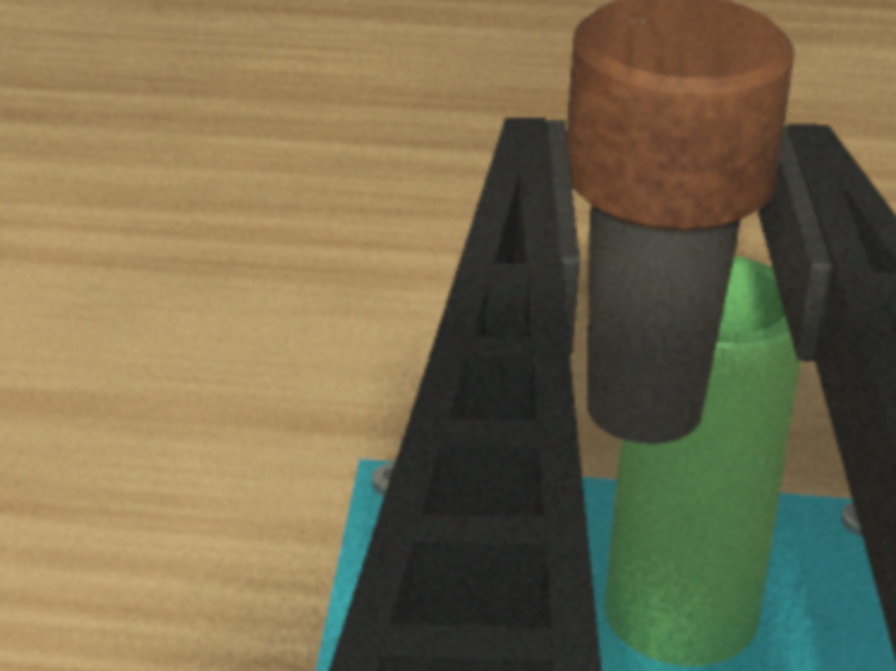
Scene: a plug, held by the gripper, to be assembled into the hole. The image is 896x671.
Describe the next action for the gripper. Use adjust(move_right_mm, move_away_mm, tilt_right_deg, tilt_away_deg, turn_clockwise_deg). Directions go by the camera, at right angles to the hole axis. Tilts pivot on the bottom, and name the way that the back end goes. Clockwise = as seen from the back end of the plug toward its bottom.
adjust(6.8, 25.4, 0, 0, 0)
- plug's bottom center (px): (644, 408)
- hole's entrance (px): (722, 296)
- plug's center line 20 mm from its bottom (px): (662, 241)
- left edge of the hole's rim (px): (656, 288)
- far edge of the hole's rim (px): (725, 262)
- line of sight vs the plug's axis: 54°
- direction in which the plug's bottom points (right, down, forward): [-0.01, 0.84, 0.54]
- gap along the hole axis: 2 mm
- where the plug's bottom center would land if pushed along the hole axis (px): (642, 421)
